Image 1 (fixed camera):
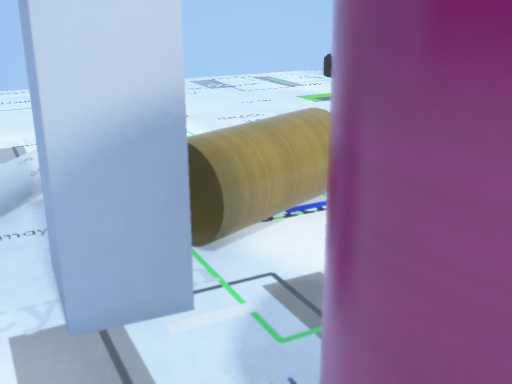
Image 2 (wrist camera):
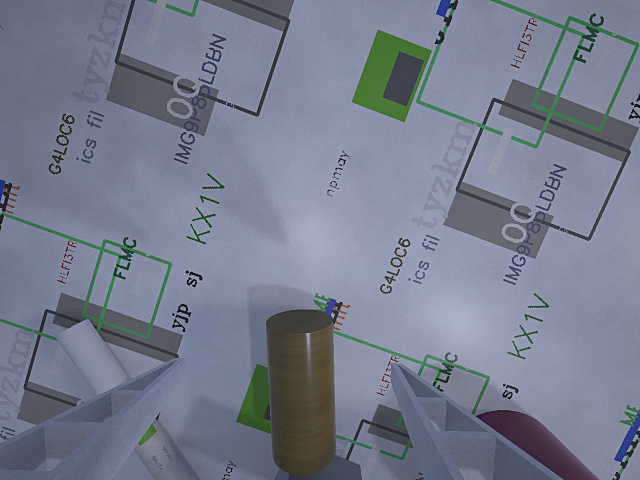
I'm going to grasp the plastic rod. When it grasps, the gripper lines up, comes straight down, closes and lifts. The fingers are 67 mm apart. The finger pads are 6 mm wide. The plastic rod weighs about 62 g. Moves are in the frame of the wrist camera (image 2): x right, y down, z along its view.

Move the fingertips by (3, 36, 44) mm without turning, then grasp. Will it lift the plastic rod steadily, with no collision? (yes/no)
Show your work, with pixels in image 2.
Open fingertips: (231, 405) and (374, 409)
Their height above the table: 37 mm
Way in: clear.
Between the pads: nothing. They close 2 mm short of it.
Answer: no

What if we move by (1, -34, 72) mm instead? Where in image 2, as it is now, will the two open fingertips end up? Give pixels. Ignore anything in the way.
(243, 252) and (363, 255)

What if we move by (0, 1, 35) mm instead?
(220, 337) and (372, 340)
